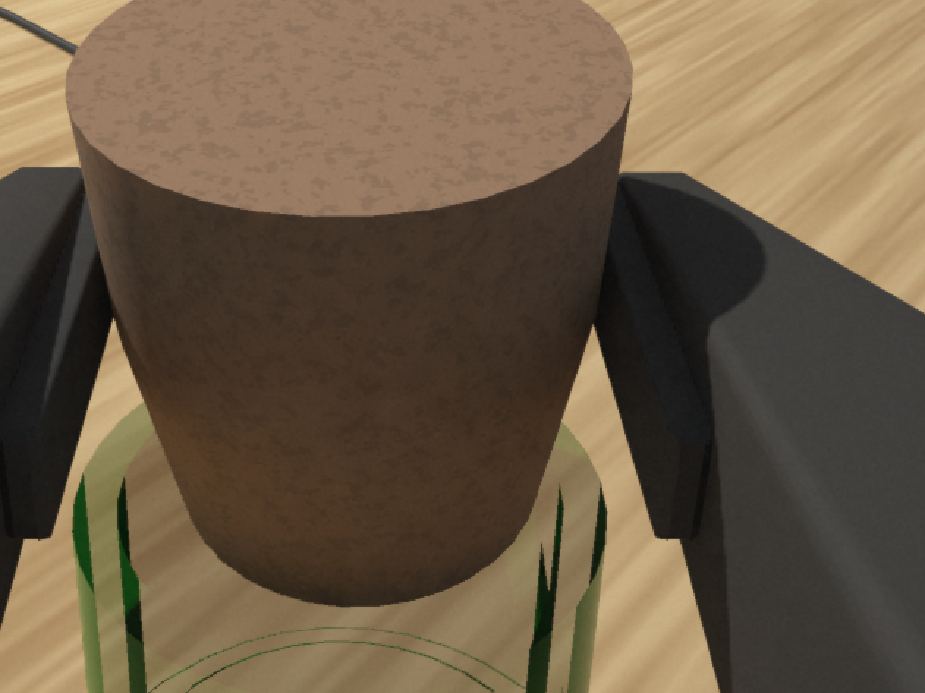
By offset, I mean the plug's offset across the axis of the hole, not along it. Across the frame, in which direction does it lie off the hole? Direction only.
right

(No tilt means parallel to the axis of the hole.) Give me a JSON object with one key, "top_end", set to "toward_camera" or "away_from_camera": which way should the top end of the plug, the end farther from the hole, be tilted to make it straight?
{"top_end": "away_from_camera"}

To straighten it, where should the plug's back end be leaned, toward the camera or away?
It should be leaned away from the camera.

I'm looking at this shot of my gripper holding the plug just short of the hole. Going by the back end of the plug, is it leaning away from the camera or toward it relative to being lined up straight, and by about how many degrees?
Toward the camera, 6.1°

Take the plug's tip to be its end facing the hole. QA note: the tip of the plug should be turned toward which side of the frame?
Left

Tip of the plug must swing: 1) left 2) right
1

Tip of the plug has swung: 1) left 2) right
2
